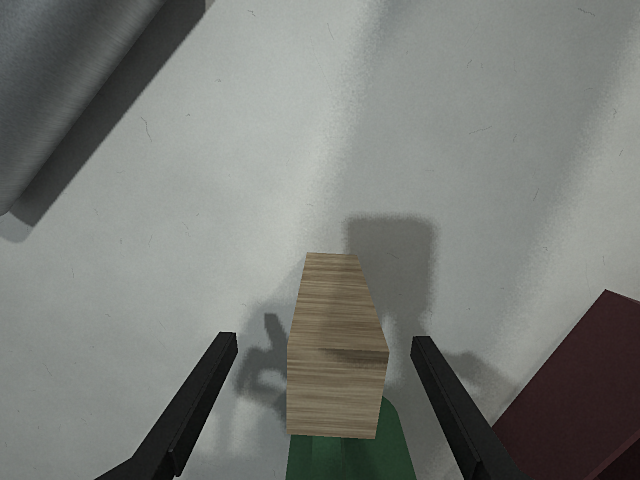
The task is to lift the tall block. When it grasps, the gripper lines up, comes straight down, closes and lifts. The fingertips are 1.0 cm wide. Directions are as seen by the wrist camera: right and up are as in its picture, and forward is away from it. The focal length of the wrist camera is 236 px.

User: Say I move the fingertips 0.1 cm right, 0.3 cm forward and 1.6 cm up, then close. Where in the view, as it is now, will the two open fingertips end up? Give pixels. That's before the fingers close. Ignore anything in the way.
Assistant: (242, 300) and (411, 303)

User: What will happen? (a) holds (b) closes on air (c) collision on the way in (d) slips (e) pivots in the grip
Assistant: a

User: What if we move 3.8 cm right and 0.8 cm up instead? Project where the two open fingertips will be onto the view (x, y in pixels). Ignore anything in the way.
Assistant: (333, 322) and (508, 326)
